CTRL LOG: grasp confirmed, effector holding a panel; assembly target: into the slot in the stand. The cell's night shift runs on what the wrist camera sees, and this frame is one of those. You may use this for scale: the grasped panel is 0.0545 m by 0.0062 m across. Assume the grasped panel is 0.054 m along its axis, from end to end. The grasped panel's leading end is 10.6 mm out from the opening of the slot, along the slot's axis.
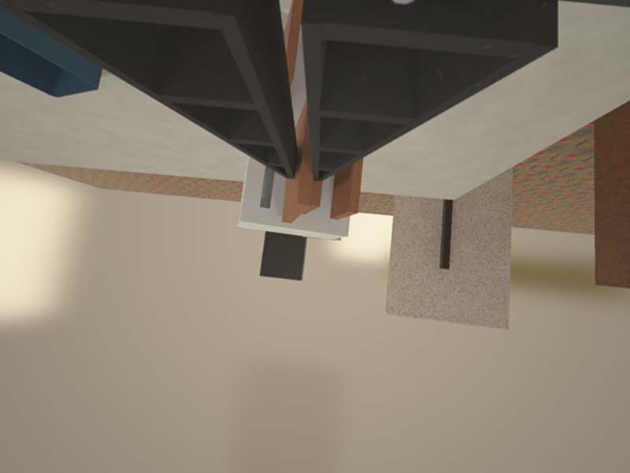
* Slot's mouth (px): [270, 167]
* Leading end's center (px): [290, 181]
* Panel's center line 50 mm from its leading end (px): [307, 150]
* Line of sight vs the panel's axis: 19 degrees
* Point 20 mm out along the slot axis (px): [275, 158]
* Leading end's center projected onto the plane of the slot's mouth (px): [287, 185]
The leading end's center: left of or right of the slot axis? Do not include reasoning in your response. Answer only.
Right
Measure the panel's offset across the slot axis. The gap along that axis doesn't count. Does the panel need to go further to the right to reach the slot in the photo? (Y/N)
N
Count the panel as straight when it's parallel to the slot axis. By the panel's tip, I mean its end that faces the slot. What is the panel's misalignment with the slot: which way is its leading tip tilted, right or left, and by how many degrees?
Right, 3 degrees
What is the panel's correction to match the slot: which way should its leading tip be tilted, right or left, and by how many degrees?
Left, 3 degrees
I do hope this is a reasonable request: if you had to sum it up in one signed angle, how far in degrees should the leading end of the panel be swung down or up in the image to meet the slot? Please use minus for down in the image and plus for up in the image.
+3°
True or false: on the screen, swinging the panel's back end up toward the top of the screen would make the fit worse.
True
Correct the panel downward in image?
No
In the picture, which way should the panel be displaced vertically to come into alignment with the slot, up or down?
Up
